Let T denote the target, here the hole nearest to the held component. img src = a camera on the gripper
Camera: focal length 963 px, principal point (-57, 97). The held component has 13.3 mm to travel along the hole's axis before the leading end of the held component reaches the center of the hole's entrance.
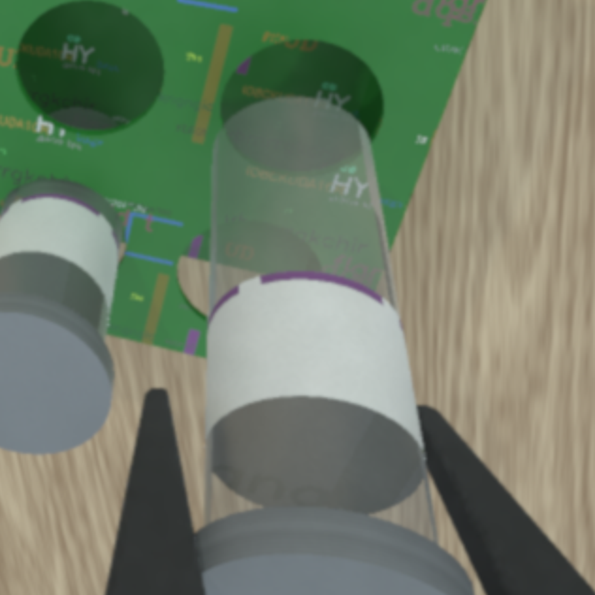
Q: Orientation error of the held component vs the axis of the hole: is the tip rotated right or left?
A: right
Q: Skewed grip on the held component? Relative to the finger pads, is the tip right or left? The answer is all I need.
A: right
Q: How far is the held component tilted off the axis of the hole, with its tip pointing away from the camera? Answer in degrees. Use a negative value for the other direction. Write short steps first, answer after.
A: Tip at (289, 152)
50 mm back along its center line: (306, 384)
If it were straight, that would be at (313, 334)
The difference has a component of 54.1 px farther from the camera
At about 5.85 px/mm, that's 54.1 / 5.85 = 9.2 mm
Its tail end leans asin(9.2 / 50) = 11° that way, so its tip points closer to the camera
So: -11
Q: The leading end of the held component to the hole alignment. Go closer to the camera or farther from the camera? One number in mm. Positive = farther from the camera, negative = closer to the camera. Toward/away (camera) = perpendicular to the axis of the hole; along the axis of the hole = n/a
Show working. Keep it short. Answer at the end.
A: Tip at (289, 152), hole at (300, 110)
Gap along the axis ≈ 13.3 mm
Pushed straight in, it lands at (285, 118)
Its miss has a component of 6.5 px farther from the camera
Scale that way ≈ 4.7 px/mm
Offset = 6.5 / 4.7 = 1.4 mm
So: -1.4
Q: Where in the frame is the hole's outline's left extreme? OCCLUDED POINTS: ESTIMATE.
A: (220, 120)
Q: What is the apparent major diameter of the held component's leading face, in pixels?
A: 142
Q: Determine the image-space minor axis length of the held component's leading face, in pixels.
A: 102
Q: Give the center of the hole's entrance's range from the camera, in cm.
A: 19.4 cm
